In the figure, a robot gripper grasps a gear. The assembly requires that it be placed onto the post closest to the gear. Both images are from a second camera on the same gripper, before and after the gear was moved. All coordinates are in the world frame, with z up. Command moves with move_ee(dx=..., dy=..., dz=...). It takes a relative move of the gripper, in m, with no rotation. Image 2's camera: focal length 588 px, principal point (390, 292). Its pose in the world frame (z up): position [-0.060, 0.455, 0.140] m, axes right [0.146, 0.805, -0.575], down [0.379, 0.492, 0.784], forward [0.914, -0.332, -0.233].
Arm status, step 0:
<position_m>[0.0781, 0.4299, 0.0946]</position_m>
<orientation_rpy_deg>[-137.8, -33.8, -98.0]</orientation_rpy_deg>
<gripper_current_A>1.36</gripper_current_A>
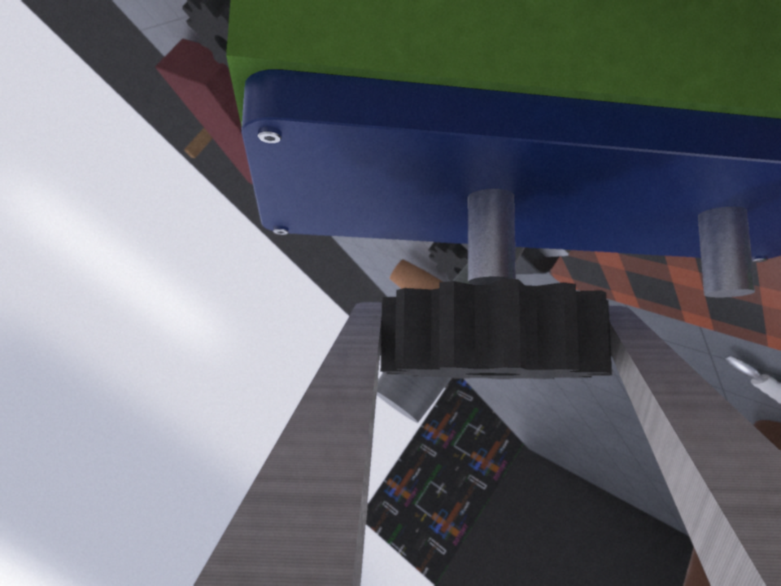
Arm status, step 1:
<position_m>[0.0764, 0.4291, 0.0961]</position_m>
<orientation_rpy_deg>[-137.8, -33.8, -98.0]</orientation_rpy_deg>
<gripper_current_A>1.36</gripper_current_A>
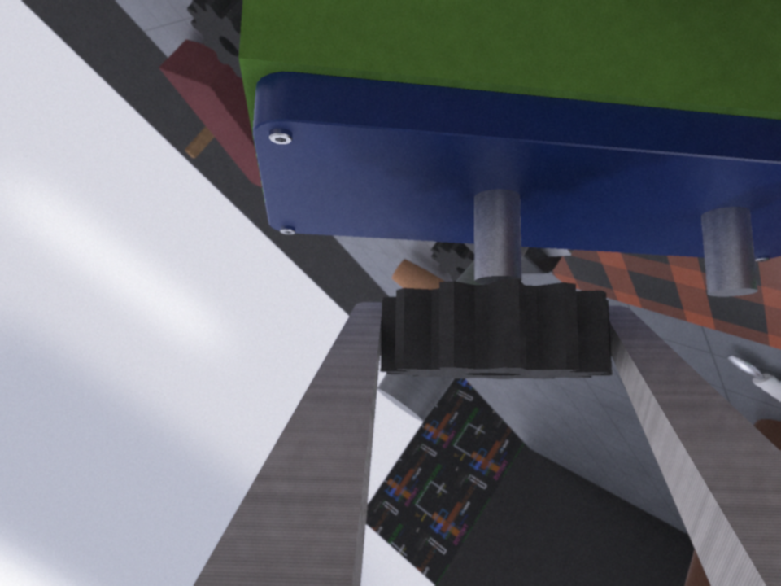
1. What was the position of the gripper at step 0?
[0.0781, 0.4299, 0.0946]
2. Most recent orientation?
[-137.8, -33.8, -98.0]
